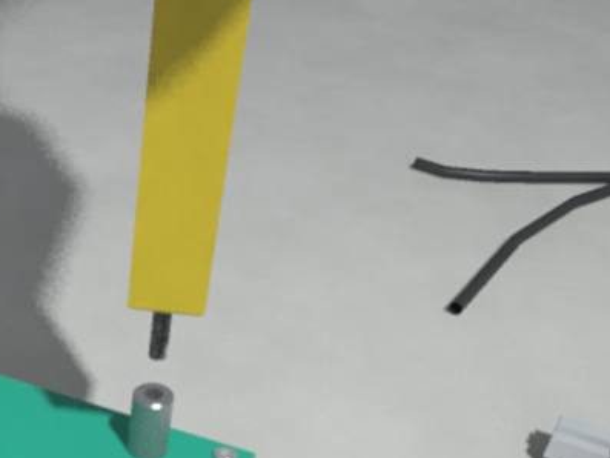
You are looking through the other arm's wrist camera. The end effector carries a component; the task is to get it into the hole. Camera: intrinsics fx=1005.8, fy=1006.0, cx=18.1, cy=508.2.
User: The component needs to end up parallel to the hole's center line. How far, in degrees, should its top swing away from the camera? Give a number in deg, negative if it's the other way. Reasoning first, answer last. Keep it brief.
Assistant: If it were straight, the component would be seen about 56° from end-on
It's seen about 55° from end-on
Its top leans 56 - 55 = 1° nearer to the camera, so its tip points further from the camera
Answer: 1

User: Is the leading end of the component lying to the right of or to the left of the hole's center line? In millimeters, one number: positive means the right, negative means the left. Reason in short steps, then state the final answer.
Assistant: Tip at (157, 356), hole at (153, 393)
Gap along the axis ≈ 8.9 mm
Pushed straight in, it lands at (153, 390)
Its miss has a component of 0.4 px to the left
Scale that way ≈ 4.72 px/mm
Offset = 0.4 / 4.72 = 0.1 mm
Answer: -0.1

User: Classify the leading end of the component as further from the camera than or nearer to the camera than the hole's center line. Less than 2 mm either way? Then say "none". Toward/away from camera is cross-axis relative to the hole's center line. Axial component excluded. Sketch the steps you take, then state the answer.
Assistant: Tip at (157, 356), hole at (153, 393)
Gap along the axis ≈ 8.9 mm
Pushed straight in, it lands at (153, 390)
Its miss has a component of 2.8 px further from the camera
Scale that way ≈ 2.77 px/mm
Offset = 2.8 / 2.77 = 1.0 mm
Answer: none

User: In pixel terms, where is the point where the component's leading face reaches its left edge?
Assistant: (148, 355)

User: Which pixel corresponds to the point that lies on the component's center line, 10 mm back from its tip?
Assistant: (162, 315)

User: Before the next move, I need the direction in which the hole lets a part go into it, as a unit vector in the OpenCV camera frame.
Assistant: [0.00, 0.73, 0.68]

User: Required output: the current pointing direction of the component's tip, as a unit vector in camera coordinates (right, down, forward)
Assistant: [0.00, 0.72, 0.69]

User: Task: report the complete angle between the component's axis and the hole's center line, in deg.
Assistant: 1
